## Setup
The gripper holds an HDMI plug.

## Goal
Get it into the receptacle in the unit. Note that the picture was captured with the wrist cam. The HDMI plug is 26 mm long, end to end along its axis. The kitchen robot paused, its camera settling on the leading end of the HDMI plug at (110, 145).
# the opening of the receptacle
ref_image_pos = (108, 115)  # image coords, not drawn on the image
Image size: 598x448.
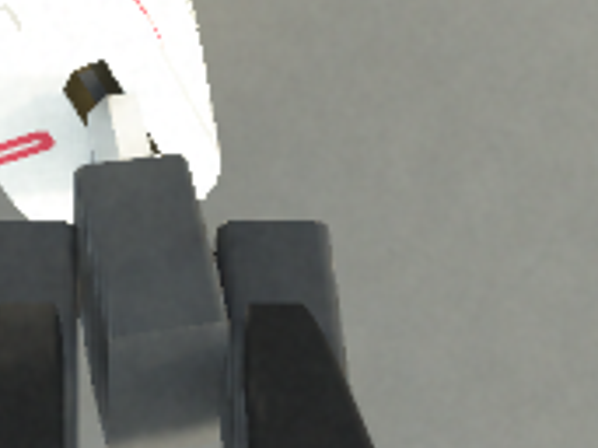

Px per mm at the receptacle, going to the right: 11.1

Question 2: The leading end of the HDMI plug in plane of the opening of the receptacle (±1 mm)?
Yes
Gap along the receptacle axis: 0.5 mm
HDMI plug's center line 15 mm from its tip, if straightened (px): (126, 282)
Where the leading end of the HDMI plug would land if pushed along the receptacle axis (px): (110, 141)

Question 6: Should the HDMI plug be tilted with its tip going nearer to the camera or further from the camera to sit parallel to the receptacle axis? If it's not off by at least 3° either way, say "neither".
neither

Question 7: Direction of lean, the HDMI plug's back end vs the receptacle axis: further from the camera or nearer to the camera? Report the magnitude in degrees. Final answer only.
Nearer, 1°

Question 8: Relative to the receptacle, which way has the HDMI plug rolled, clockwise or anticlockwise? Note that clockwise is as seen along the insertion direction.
Clockwise

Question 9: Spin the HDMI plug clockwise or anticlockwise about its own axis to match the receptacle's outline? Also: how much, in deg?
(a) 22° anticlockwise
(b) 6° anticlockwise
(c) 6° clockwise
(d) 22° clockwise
a

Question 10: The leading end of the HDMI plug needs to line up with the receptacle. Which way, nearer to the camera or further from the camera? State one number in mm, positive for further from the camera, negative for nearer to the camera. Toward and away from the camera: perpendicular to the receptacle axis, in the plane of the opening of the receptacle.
-3.7

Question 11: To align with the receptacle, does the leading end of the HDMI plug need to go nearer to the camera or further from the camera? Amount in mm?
Nearer, 3.7 mm

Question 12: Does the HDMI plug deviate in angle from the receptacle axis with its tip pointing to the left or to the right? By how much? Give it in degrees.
Left, 5°

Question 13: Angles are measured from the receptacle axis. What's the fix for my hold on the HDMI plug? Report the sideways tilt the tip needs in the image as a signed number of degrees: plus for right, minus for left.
5°
